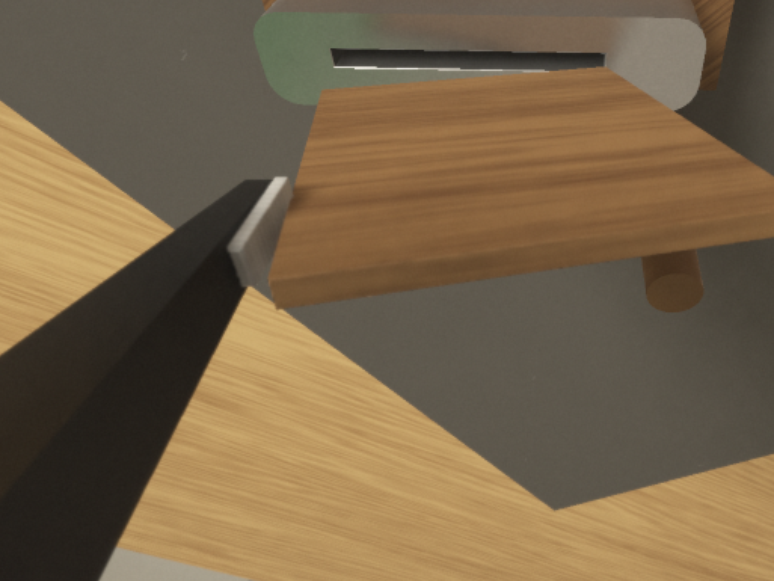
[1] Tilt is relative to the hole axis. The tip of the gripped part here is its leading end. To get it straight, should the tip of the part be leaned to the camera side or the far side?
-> Lean it 19° to the camera side.
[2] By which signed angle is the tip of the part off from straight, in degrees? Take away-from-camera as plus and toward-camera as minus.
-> +19°
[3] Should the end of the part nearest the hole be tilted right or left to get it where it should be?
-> right
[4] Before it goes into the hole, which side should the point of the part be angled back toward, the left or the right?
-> It should be angled back toward the right.
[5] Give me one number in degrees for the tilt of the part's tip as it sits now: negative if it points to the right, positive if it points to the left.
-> +11°
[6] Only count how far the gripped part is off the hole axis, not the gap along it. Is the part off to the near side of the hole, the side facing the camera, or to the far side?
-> far
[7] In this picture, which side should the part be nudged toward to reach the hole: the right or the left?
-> It should be nudged toward the left.
